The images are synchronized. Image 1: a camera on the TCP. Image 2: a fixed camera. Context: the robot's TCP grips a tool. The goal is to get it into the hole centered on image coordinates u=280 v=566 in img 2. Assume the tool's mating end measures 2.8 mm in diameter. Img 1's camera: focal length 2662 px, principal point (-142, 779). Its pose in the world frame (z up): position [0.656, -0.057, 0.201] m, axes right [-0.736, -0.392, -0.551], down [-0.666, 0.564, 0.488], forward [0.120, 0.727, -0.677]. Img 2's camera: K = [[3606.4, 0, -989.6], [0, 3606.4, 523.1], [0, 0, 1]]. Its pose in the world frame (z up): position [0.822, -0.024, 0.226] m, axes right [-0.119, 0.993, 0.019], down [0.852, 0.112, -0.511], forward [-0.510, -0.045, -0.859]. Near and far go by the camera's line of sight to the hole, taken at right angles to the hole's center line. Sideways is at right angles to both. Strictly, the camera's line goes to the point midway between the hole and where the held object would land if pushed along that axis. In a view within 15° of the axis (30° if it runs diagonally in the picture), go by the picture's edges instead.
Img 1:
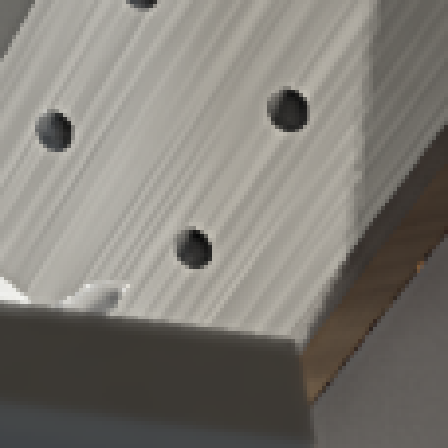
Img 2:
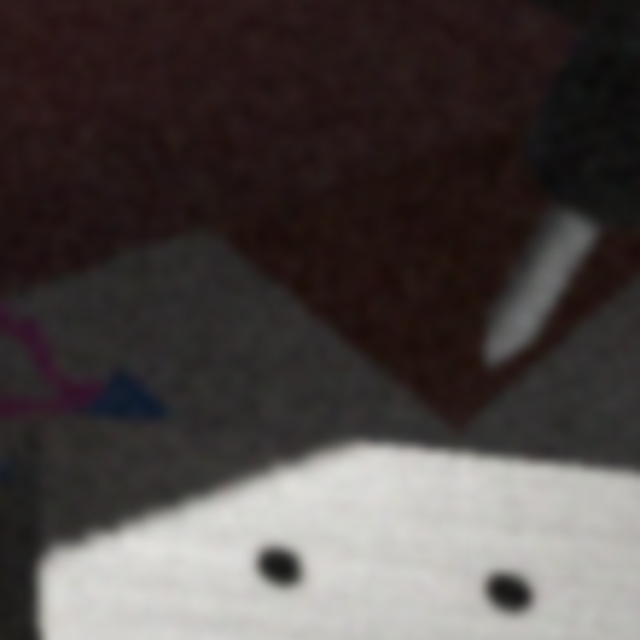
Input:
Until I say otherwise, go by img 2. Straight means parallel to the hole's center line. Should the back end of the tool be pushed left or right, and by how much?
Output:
Right, 2°
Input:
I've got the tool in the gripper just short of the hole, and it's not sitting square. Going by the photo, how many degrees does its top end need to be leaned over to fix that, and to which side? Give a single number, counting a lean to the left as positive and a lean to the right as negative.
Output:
-2°
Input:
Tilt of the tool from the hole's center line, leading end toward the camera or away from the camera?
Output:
Away
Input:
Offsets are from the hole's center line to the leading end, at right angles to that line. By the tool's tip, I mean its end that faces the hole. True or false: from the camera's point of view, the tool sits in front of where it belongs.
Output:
False
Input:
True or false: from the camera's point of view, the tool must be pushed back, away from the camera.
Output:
False
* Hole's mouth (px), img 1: (288, 110)
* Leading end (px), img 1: (126, 282)
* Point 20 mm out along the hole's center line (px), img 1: (165, 197)
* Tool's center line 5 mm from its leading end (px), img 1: (93, 304)
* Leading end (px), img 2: (489, 361)
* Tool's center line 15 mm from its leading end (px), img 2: (573, 221)
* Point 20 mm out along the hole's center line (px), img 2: (383, 405)
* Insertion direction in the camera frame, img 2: [-0.02, 0.51, 0.86]
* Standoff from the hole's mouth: 23 mm
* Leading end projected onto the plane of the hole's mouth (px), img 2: (360, 553)
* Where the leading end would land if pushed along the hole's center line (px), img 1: (270, 176)
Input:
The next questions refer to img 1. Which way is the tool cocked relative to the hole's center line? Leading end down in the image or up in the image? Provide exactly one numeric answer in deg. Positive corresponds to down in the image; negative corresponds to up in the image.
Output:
2
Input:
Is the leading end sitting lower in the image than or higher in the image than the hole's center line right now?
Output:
Lower
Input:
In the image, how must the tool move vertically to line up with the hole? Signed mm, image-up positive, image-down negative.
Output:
+3 mm
